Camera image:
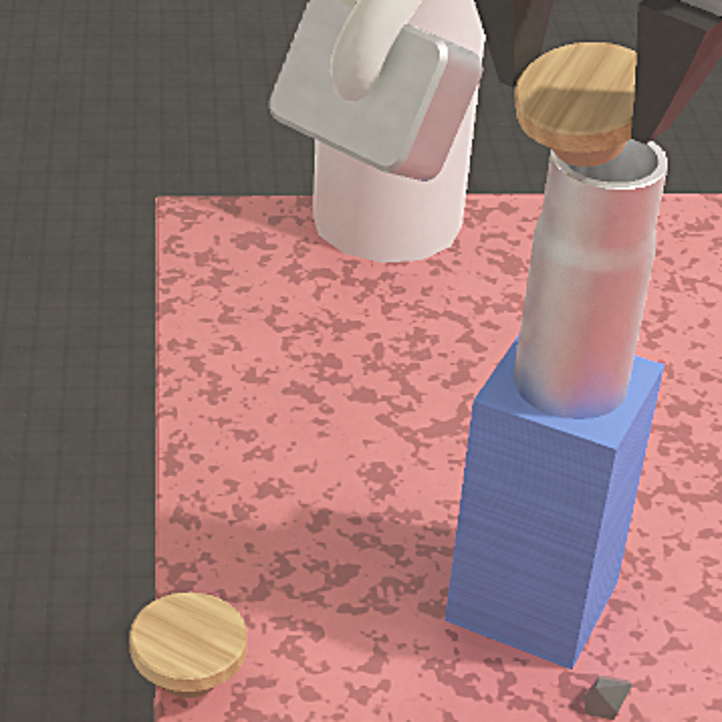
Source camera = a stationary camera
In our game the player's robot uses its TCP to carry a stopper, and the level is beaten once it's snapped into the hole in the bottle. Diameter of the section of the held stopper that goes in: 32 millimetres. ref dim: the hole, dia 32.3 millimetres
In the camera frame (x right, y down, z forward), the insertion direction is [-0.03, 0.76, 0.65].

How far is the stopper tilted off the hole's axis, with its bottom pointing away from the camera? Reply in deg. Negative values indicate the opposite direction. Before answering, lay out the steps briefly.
Bottom at (588, 141)
20 mm back along its center line: (585, 93)
If it were straight, that would be at (597, 87)
The difference has a component of 6.4 px towards the camera
At about 1.56 px/mm, that's 6.4 / 1.56 = 4.1 mm
Its top leans asin(4.1 / 20) = 12° that way, so its bottom points away from the camera
Answer: 12

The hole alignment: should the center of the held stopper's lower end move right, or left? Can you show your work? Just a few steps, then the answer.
Bottom at (588, 141), hole at (609, 156)
Gap along the axis ≈ 8.4 mm
Pushed straight in, it lands at (585, 163)
Its miss has a component of 22.7 px left
Scale that way ≈ 3.06 px/mm
Offset = 22.7 / 3.06 = 7.4 mm
Answer: right

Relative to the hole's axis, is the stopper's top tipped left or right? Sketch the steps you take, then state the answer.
Bottom at (588, 141)
20 mm back along its center line: (585, 93)
If it were straight, that would be at (597, 87)
The difference has a component of 10.3 px left
At about 3.18 px/mm, that's 10.3 / 3.18 = 3.2 mm
Its top leans asin(3.2 / 20) = 9° that way, so its bottom points right
Answer: left

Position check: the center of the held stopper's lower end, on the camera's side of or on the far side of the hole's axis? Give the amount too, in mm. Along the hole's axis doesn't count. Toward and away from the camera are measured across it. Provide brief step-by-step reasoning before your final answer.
Bottom at (588, 141), hole at (609, 156)
Gap along the axis ≈ 8.4 mm
Pushed straight in, it lands at (585, 163)
Its miss has a component of 10.2 px towards the camera
Scale that way ≈ 1.59 px/mm
Offset = 10.2 / 1.59 = 6.4 mm
Answer: camera's side, 6.4 mm

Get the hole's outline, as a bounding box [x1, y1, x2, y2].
[560, 130, 658, 182]

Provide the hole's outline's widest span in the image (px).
98 px

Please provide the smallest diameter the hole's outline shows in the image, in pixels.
51 px

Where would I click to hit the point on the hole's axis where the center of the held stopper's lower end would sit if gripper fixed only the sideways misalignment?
(613, 134)
